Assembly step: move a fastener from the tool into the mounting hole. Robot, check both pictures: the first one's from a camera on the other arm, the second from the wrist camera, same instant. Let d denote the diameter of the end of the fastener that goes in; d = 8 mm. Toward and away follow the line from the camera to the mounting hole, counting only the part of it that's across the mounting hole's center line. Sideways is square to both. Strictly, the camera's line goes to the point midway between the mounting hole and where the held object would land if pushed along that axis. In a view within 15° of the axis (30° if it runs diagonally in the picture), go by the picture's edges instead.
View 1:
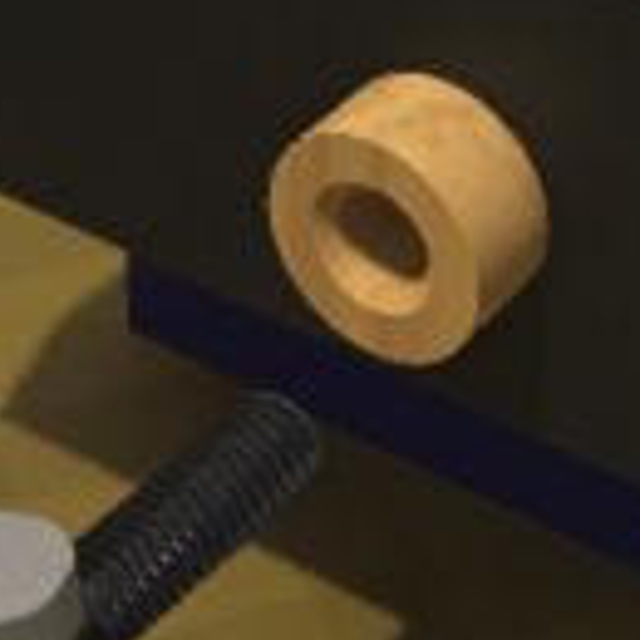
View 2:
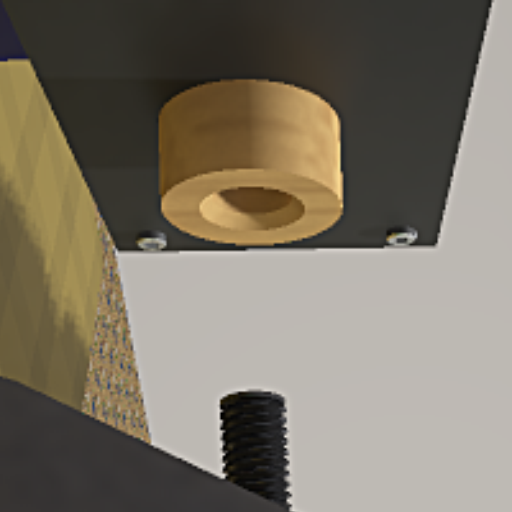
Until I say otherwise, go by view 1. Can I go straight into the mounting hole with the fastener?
No. Shift the fastener 6.1 mm up in the image and 3.3 mm farther from the camera. Then push it straight in.
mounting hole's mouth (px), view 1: (371, 248)
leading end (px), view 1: (284, 438)
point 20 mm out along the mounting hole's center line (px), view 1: (209, 390)
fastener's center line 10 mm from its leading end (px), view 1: (192, 516)
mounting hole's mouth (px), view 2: (252, 209)
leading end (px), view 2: (252, 400)
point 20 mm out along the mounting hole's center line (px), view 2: (259, 383)
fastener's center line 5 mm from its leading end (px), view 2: (254, 441)
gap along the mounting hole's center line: 20.0 mm
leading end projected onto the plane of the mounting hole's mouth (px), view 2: (246, 234)
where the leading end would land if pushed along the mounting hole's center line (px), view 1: (443, 291)
